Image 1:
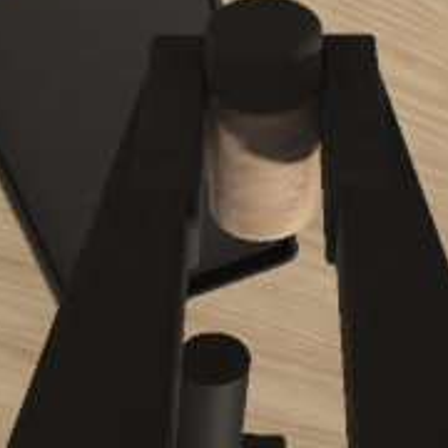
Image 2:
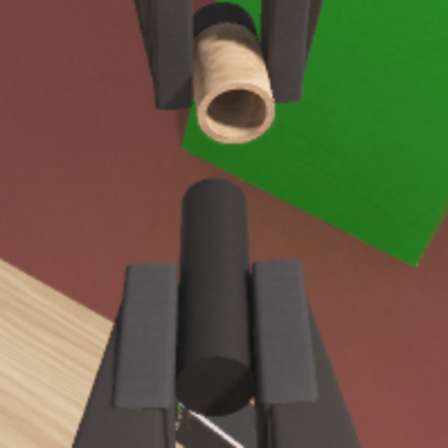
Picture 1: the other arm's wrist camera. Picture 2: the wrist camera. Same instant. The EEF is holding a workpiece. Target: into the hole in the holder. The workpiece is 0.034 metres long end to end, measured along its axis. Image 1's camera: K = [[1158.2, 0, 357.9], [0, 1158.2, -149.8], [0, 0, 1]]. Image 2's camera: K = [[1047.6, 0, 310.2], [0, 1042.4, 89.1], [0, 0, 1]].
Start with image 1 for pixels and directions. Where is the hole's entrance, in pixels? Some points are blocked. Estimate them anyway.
(263, 200)
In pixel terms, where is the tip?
(213, 358)
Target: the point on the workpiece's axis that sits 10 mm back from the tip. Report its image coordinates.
(207, 424)
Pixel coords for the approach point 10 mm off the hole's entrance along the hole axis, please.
(262, 266)
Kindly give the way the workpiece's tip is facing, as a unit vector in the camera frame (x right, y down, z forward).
[0.12, -0.94, -0.31]
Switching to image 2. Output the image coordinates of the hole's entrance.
(236, 113)
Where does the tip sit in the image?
(214, 204)
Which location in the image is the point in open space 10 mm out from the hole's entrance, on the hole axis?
(244, 154)
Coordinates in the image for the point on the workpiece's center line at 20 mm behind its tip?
(214, 300)
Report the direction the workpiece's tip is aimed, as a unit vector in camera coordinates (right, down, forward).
[-0.09, -0.48, 0.87]
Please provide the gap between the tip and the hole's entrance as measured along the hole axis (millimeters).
22.6
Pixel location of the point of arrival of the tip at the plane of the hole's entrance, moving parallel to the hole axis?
(199, 105)
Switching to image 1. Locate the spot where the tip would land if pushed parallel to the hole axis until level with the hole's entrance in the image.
(210, 214)
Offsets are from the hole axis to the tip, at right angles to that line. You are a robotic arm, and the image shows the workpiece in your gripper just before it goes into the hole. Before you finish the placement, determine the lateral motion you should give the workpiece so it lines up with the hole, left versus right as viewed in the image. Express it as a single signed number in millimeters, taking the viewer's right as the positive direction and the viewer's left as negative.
+5.8 mm
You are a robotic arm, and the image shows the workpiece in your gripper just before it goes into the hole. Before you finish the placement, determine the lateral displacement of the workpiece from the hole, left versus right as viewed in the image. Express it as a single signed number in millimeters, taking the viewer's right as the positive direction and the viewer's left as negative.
-5.8 mm
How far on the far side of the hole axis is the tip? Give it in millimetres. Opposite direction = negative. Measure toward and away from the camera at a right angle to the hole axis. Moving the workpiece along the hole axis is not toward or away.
-1.8
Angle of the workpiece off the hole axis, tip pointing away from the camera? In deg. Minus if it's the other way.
8
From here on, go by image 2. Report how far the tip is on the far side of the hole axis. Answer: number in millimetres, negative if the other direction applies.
-2.8
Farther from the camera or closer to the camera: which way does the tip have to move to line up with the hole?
farther
